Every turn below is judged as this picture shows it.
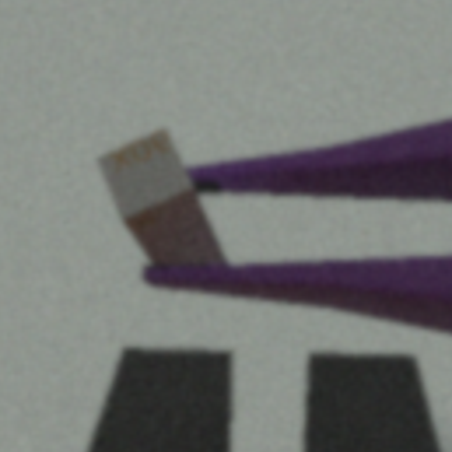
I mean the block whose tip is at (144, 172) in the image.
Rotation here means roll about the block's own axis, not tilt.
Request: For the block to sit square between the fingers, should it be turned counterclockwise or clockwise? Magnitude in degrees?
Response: Clockwise, 27°
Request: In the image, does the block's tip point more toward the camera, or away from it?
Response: Toward
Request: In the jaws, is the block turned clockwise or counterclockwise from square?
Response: Counterclockwise
